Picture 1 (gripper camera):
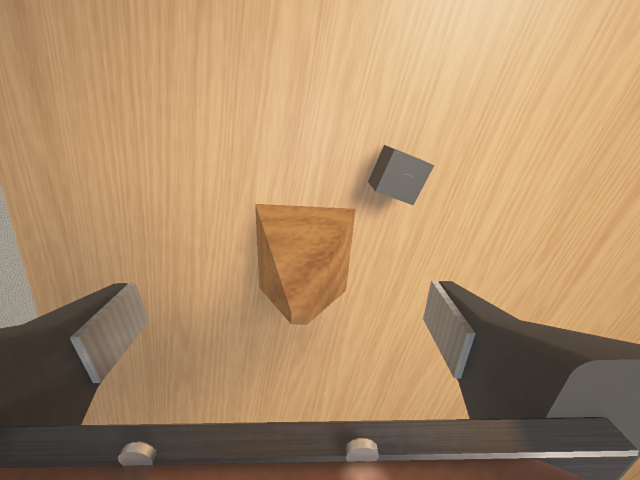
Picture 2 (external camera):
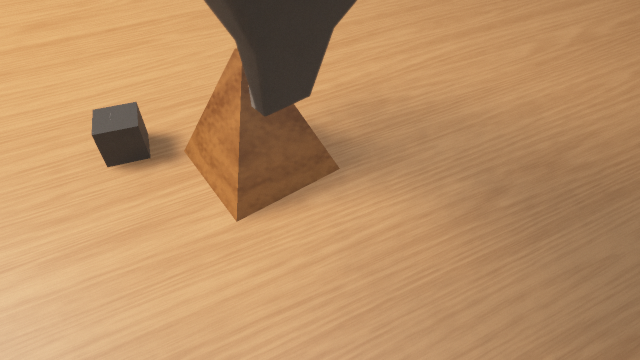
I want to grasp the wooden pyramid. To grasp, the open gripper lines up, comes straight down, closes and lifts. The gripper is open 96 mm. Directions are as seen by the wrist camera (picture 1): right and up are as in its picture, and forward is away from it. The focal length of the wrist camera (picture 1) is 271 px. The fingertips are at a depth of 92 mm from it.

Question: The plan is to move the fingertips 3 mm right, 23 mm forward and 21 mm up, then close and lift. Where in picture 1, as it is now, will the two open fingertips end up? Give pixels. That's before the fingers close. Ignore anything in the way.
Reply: (186, 240) and (413, 239)

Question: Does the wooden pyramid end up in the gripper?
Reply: No
